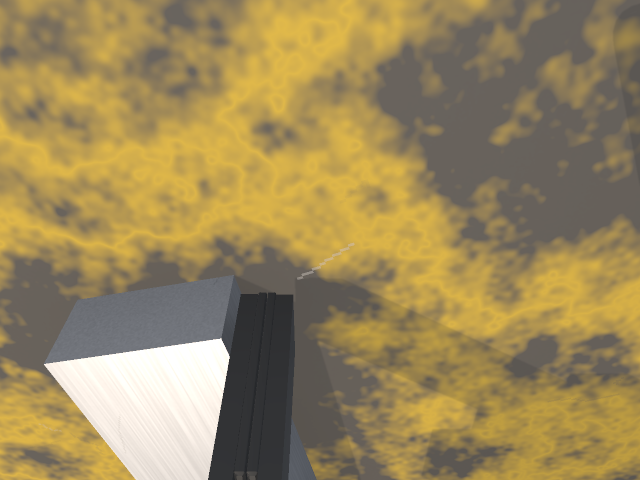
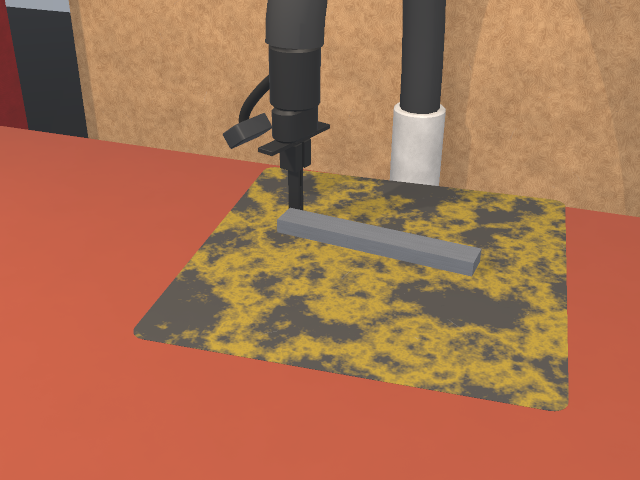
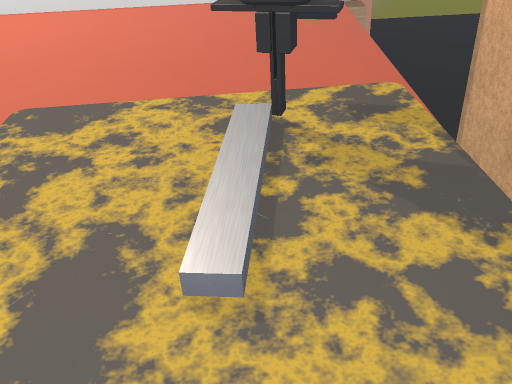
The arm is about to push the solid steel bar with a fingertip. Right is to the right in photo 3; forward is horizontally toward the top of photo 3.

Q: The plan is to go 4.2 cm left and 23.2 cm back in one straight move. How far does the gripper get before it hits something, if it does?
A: About 1.0 cm
